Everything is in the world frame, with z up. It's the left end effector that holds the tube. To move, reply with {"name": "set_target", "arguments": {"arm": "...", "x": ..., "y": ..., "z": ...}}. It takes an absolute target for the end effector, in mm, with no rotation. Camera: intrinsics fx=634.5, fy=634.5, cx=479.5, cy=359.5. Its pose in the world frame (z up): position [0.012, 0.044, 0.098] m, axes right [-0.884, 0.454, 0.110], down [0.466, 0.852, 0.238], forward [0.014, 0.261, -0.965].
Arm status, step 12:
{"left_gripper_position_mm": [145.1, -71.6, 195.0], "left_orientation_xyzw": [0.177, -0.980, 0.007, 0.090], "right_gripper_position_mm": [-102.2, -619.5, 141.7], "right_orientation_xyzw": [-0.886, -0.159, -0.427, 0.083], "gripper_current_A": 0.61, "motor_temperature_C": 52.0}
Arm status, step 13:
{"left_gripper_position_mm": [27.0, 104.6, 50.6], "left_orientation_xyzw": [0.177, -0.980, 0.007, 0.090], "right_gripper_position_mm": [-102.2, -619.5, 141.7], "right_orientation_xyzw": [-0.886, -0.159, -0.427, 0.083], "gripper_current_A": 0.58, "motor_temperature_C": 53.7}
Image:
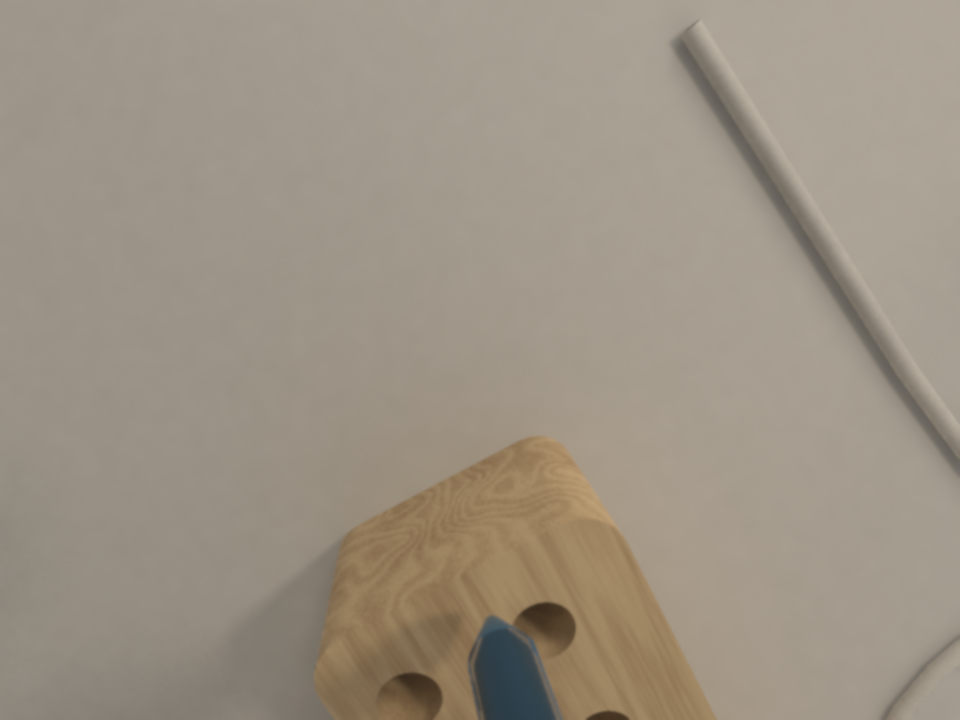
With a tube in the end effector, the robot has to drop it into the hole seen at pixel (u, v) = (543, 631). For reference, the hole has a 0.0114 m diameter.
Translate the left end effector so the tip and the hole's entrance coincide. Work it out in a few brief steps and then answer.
Now at [27.0, 104.6, 50.6]
Move by [-5.0, 11.8, -7.8]
x: 27.0 - 5.0 = 22.0
y: 104.6 + 11.8 = 116.4
z: 50.6 - 7.8 = 42.8
Final answer: {"name": "set_target", "arguments": {"arm": "left", "x": 22.0, "y": 116.4, "z": 42.8}}
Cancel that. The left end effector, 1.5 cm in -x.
{"name": "set_target", "arguments": {"arm": "left", "x": 12.0, "y": 104.6, "z": 50.6}}
